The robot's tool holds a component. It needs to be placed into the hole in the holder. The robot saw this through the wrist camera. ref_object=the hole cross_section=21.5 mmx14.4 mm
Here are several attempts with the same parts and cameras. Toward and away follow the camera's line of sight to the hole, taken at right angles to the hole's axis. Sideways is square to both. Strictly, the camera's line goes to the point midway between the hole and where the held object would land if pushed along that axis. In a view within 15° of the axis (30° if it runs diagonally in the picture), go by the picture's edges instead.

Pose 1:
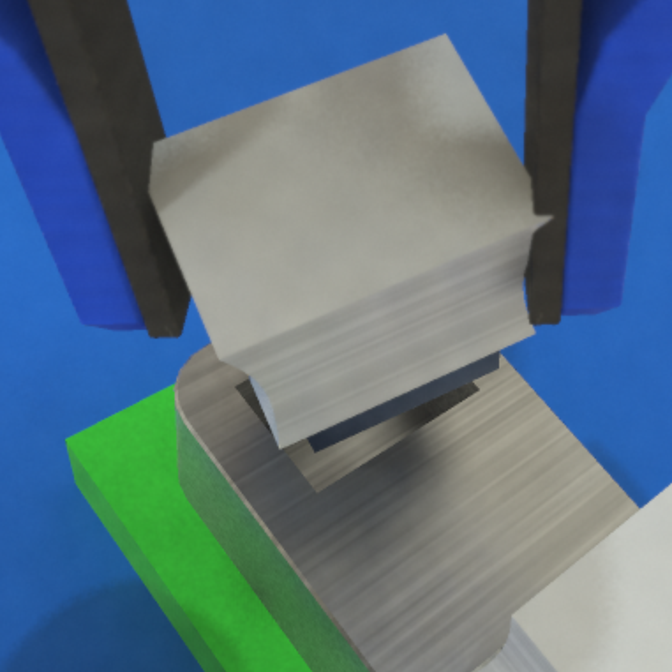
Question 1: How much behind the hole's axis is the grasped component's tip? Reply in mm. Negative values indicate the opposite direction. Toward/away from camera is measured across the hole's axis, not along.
-1
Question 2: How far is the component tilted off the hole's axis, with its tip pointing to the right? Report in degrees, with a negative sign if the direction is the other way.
11
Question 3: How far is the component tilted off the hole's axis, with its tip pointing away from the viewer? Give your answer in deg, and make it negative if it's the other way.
14
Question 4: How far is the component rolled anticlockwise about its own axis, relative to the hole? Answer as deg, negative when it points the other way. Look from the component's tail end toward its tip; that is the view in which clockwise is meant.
-13
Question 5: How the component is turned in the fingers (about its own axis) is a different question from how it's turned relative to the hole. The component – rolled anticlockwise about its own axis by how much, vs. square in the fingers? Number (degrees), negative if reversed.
24
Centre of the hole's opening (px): [361, 388]
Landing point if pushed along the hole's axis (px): [372, 400]

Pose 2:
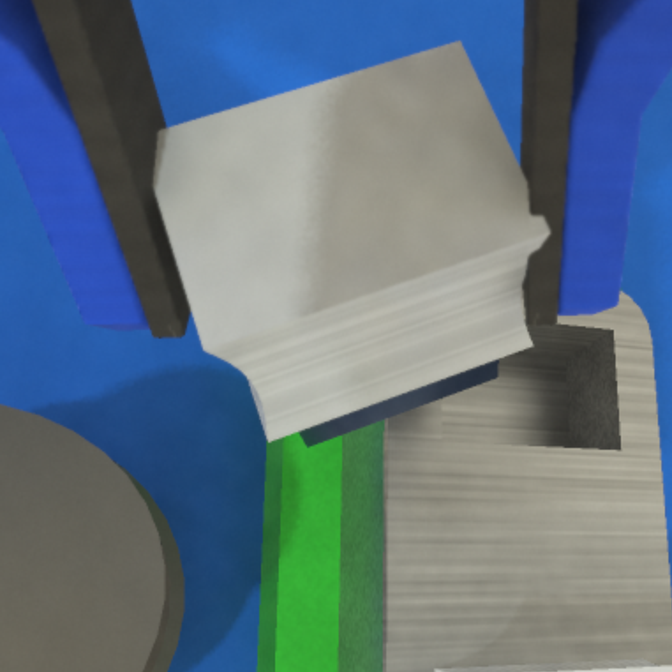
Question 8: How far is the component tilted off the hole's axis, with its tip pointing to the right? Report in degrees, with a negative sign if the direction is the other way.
21
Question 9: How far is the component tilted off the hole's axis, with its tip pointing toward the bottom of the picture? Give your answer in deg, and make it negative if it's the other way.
5
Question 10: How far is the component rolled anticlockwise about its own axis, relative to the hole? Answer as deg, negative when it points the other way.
19
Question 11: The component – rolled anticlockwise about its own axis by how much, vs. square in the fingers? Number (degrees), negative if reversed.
19
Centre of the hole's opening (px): [532, 382]
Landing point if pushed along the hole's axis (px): [370, 373]

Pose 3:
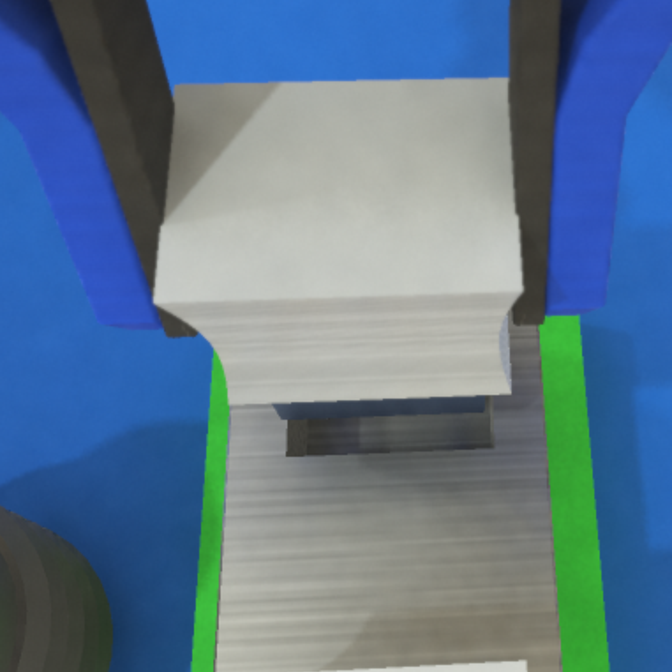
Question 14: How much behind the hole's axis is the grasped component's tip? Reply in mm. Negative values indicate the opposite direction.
0
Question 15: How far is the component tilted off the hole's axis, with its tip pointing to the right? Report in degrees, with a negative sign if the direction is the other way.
0
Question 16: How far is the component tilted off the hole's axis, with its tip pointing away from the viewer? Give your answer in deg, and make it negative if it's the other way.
0
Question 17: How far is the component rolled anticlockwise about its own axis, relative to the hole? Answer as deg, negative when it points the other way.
0
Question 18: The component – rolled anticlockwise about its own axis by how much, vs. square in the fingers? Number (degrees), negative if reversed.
0
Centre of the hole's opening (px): [390, 387]
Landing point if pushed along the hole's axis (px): [390, 387]

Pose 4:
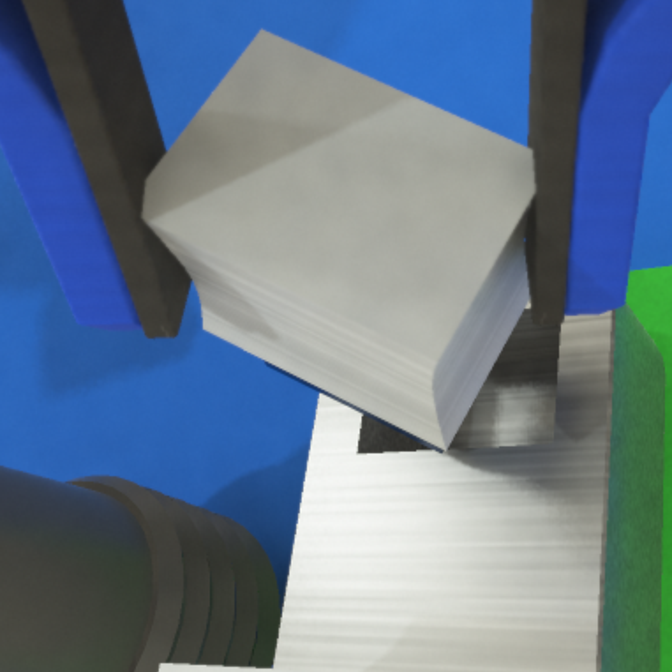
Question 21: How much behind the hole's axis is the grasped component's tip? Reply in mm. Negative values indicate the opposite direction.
5
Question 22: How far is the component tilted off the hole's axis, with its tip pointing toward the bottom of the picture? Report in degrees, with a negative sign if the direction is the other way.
14
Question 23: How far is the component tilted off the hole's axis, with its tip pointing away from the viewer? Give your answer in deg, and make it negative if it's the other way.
22
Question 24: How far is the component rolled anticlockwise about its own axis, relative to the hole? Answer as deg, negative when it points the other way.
-22
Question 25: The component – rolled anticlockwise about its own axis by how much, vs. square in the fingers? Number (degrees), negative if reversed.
-30
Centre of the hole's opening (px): [457, 380]
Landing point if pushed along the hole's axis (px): [408, 378]

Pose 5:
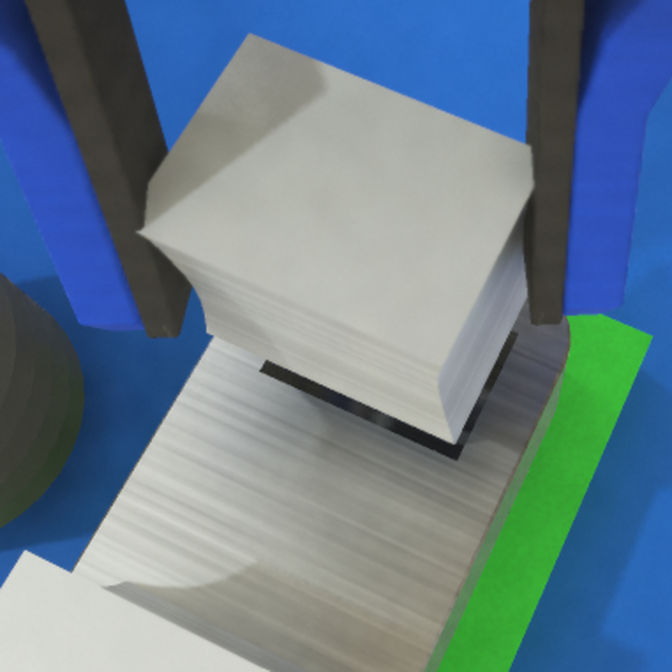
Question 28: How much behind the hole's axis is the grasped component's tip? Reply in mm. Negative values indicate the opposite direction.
0
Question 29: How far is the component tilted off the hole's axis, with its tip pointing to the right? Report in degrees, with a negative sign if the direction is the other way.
0
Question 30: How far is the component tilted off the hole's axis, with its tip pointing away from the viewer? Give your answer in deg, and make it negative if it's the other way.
0
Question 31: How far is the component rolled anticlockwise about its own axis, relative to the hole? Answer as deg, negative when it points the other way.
0
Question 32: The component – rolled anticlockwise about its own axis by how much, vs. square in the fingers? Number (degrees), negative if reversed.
-27
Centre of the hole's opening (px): [390, 352]
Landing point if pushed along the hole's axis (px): [390, 352]

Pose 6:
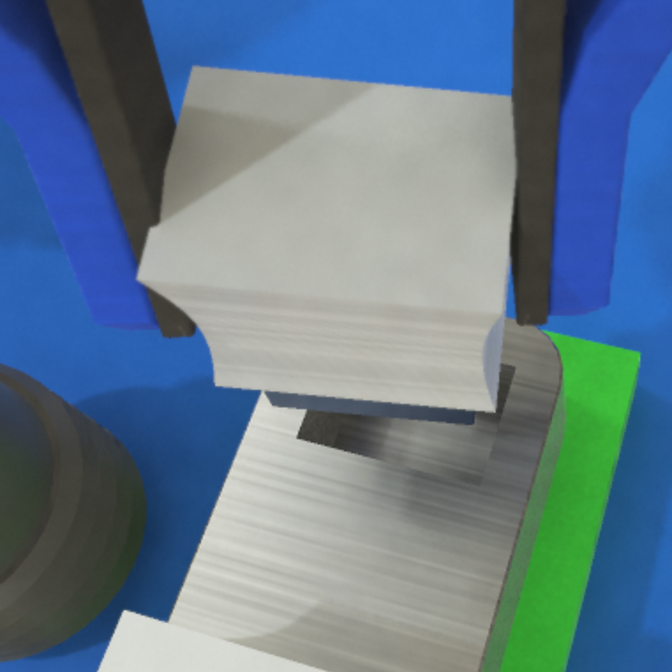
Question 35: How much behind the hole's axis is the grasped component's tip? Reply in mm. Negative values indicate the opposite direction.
-1
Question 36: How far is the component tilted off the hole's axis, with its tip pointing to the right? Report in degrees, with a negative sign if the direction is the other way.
-5
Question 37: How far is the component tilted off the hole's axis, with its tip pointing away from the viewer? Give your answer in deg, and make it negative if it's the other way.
4
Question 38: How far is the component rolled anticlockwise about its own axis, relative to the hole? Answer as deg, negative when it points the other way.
11
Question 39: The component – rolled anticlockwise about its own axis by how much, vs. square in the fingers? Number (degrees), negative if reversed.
-8
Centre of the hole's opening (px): [406, 402]
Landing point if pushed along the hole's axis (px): [406, 408]

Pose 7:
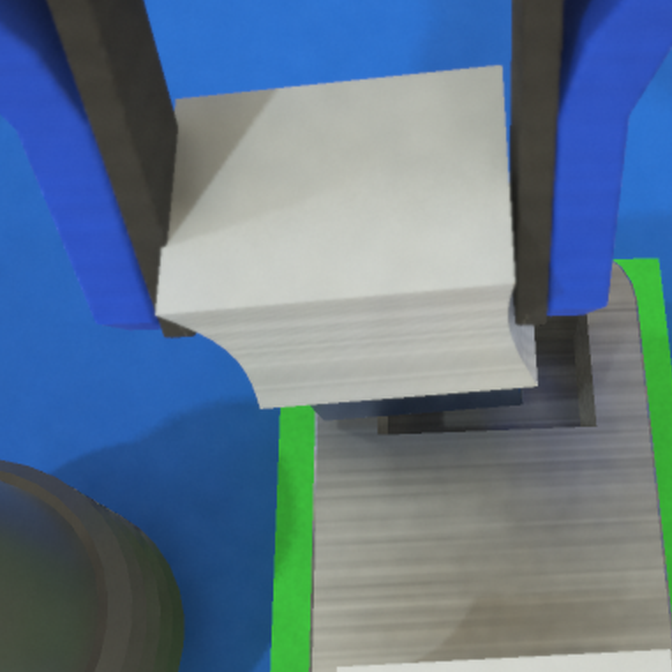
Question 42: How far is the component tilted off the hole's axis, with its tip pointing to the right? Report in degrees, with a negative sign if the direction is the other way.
8
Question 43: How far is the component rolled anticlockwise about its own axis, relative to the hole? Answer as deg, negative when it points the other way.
0
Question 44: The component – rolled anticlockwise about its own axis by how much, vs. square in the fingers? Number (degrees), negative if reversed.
0
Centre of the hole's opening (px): [484, 362]
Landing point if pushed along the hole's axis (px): [424, 363]

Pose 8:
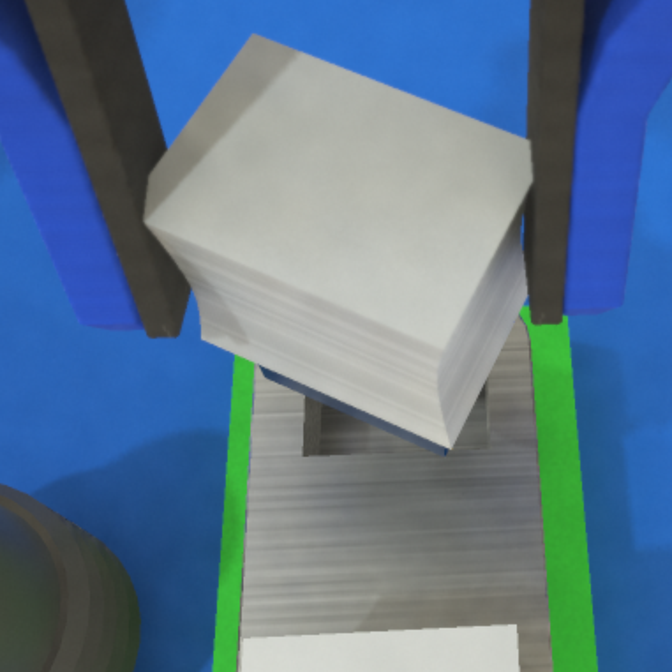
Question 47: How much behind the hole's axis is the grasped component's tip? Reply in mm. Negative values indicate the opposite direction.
-4
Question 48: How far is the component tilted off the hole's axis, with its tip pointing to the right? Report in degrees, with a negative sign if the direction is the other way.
0
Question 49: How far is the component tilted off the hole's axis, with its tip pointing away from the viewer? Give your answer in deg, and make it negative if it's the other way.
0
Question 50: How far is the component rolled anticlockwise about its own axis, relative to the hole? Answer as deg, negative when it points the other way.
-27
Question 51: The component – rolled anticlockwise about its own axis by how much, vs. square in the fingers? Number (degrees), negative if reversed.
-27
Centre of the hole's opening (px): [396, 394]
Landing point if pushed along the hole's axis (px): [397, 429]
